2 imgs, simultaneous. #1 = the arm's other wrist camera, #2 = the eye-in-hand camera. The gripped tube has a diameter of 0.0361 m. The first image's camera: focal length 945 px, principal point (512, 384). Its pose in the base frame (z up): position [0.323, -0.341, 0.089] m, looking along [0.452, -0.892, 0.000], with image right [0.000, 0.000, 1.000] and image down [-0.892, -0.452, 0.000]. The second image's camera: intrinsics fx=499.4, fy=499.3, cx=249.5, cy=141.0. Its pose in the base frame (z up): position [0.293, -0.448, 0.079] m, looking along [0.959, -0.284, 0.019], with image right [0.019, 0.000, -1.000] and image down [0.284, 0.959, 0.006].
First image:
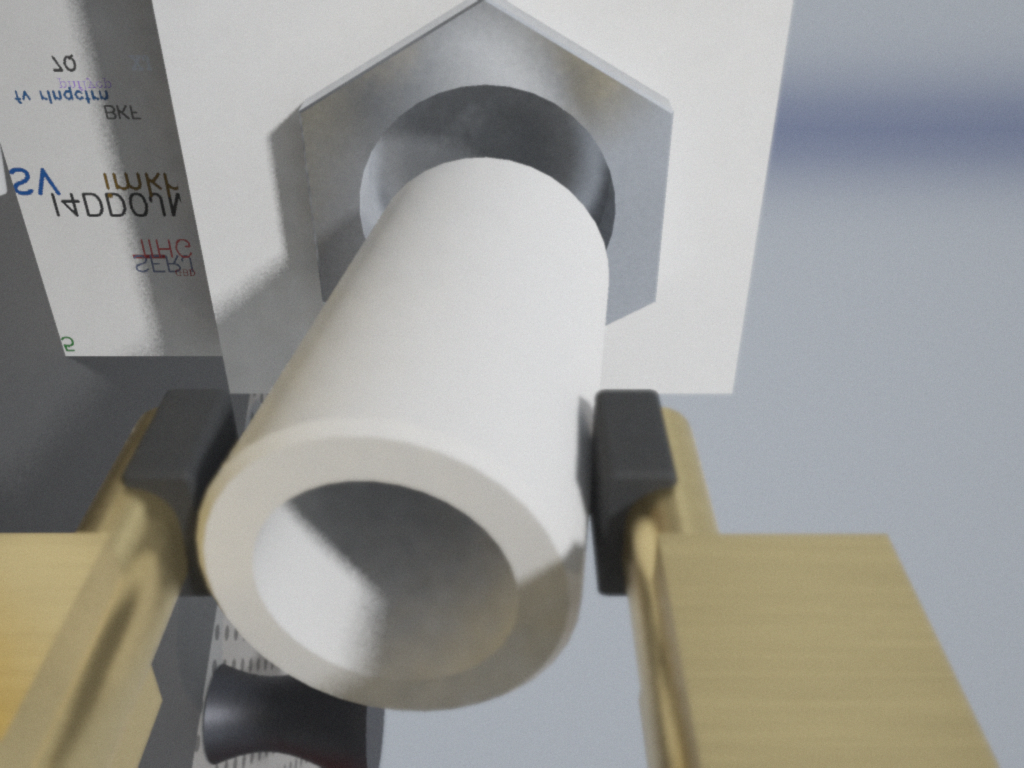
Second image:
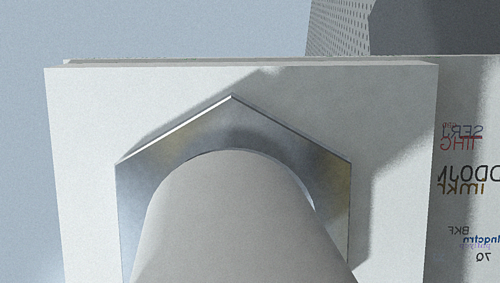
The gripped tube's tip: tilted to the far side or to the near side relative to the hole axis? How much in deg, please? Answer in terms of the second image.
0°

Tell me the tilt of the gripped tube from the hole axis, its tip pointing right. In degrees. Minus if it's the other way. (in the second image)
-7

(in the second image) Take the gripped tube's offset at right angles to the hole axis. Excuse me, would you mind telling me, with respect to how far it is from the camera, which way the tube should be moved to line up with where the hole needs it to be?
Farther from the camera

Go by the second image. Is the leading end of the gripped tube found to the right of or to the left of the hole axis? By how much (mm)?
left, 1 mm

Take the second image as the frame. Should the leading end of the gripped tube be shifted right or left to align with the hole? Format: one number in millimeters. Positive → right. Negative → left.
1
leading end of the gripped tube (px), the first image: (488, 274)
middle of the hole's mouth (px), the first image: (487, 213)
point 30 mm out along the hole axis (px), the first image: (482, 304)
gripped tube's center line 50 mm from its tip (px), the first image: (420, 477)
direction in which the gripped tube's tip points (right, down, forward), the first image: [0.12, -0.53, 0.84]
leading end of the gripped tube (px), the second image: (228, 230)
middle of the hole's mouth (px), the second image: (233, 228)
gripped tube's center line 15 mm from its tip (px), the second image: (234, 263)
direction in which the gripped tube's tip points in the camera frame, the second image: [-0.11, -0.25, 0.96]
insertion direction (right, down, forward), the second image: [0.02, -0.23, 0.97]
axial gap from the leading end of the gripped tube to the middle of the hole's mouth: 12 mm
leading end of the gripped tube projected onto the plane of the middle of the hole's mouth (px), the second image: (231, 210)
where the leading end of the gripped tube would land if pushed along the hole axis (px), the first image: (489, 240)

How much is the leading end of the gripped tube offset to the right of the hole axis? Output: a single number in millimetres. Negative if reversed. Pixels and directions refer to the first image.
1

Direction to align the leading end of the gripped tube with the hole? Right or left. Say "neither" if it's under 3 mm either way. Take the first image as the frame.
neither
